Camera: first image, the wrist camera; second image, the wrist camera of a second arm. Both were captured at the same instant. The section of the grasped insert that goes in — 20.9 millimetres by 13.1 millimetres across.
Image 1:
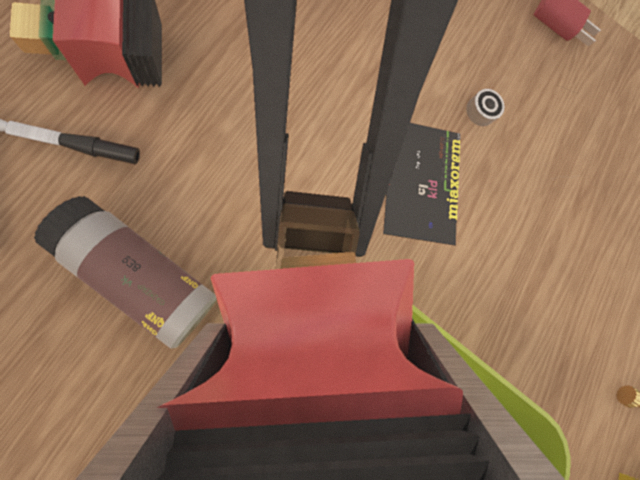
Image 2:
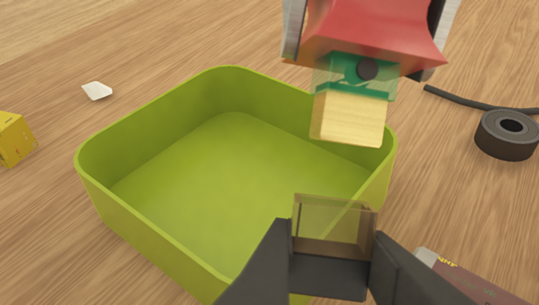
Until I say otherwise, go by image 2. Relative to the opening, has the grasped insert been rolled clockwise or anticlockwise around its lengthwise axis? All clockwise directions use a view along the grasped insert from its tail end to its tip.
anticlockwise
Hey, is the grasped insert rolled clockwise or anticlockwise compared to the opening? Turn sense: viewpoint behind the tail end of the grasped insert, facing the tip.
anticlockwise
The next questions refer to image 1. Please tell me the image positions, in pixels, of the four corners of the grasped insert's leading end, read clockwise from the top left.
(283, 257), (352, 252), (354, 286), (289, 291)
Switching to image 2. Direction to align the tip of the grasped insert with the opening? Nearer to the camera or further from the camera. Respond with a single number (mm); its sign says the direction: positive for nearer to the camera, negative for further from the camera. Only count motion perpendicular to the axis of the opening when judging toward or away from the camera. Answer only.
-4.4
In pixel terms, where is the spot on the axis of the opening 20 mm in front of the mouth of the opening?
(341, 145)
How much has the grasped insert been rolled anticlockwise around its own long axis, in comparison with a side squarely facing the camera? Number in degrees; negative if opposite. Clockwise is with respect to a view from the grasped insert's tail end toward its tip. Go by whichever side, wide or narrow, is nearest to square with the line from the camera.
+21
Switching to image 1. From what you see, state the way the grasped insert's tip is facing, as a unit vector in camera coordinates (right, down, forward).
[0.00, -0.51, 0.86]
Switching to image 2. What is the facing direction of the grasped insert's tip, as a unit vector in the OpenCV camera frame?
[-0.14, 0.99, 0.01]
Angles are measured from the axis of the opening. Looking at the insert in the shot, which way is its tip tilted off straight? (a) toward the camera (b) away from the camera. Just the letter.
a
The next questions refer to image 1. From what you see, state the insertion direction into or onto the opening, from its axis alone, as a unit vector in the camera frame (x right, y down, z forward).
[-0.03, -0.46, 0.89]
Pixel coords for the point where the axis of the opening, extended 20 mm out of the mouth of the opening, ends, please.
(318, 283)
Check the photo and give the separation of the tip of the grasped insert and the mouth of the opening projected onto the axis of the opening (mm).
21.0 mm
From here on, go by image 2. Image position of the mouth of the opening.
(333, 201)
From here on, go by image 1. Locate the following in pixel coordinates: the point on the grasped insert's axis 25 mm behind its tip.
(320, 333)
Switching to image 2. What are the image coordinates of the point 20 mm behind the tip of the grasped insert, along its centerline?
(352, 83)
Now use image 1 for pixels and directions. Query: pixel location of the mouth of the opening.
(316, 250)
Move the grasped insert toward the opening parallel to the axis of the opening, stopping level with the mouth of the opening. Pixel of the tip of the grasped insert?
(318, 239)
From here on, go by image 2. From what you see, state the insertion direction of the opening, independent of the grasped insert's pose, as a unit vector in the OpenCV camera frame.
[-0.12, 0.99, 0.07]
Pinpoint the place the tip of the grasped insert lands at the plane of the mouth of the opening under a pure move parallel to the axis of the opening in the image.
(335, 204)
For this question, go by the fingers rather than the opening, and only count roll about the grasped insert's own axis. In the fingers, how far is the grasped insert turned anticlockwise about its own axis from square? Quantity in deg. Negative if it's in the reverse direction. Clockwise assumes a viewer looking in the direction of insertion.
+5
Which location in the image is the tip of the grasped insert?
(343, 142)
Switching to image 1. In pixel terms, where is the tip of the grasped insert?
(320, 272)
